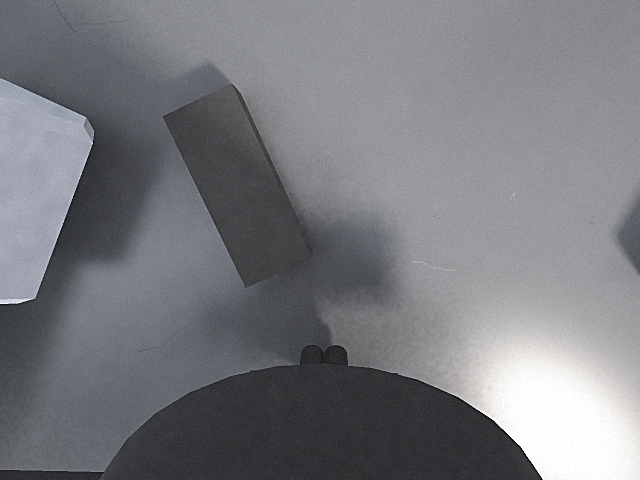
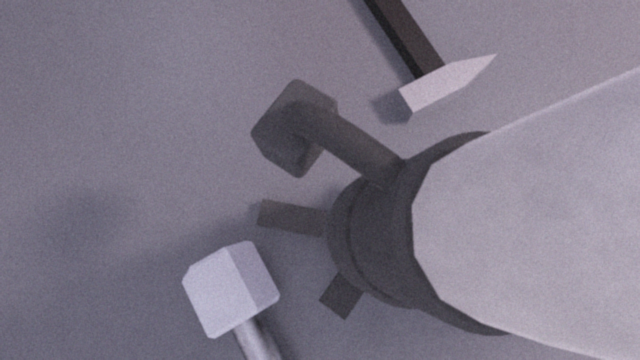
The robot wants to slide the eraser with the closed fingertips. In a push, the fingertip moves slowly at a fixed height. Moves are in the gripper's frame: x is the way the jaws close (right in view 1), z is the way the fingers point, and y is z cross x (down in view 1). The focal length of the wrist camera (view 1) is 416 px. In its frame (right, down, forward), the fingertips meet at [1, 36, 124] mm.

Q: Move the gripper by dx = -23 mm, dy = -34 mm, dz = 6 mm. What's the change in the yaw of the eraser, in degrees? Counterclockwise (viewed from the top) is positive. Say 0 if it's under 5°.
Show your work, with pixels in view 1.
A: The push goes from [323, 361] to [246, 248].
In view 1, it goes mostly up.
The center of mass is at [242, 188].
The push's line passes left of the center of mass.
Pushing up, left of the center of mass, turns it clockwise.
Answer: -17

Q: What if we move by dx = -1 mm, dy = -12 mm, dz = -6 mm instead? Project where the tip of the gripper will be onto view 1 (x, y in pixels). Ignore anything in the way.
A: [322, 338]

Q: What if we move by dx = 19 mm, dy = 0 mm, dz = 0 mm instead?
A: [389, 362]

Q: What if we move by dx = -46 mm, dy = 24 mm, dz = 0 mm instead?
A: [179, 424]

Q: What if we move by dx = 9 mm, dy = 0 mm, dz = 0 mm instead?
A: [355, 362]
